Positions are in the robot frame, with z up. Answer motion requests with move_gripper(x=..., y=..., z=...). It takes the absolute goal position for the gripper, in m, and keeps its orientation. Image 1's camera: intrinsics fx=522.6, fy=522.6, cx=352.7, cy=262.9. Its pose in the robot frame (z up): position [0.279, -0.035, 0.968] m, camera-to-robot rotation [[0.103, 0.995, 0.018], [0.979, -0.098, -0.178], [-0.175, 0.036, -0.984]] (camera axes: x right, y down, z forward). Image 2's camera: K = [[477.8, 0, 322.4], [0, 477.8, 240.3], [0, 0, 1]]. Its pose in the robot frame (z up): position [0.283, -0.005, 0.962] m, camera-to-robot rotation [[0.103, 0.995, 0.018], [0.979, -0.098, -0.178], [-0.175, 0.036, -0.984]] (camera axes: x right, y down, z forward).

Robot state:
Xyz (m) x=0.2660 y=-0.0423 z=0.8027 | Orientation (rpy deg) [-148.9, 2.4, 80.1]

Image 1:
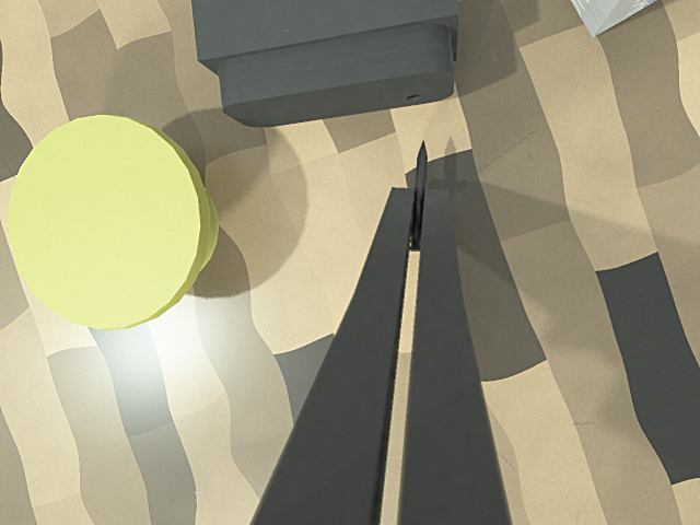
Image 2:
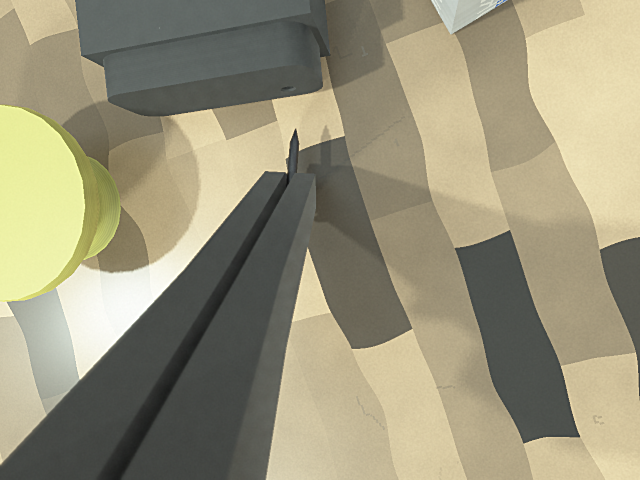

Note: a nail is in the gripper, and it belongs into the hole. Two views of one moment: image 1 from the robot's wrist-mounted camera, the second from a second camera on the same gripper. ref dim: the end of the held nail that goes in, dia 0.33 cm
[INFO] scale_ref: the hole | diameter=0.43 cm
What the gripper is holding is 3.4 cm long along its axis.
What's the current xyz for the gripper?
x=0.2660 y=-0.0423 z=0.8027
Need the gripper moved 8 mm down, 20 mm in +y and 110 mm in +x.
move_gripper(x=0.3760, y=-0.0223, z=0.7947)
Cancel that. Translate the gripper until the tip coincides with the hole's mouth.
move_gripper(x=0.2521, y=-0.0436, z=0.8021)
